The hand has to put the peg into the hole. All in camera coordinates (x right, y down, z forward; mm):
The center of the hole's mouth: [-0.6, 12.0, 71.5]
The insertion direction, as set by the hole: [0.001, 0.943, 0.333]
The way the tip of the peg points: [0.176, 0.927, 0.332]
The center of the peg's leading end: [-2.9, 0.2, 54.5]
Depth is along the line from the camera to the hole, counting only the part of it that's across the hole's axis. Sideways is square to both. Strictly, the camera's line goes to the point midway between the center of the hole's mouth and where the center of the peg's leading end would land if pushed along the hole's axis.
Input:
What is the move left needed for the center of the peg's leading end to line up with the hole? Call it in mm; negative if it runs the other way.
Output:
-3
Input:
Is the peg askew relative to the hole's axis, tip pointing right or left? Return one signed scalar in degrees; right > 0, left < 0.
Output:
10
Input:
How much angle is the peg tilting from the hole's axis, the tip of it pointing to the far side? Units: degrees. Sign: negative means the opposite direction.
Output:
0
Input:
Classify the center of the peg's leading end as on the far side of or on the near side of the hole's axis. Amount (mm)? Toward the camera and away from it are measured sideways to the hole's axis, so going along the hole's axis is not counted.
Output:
near side, 12 mm
